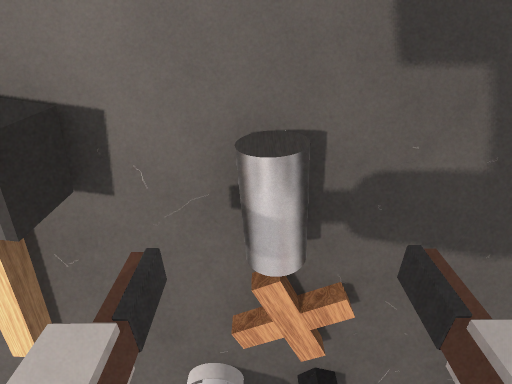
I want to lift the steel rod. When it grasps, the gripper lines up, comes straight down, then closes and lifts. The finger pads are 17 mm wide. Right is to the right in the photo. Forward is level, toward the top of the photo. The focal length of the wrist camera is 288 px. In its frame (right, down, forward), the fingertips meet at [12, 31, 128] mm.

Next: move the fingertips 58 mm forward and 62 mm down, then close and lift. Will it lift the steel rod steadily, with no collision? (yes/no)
no
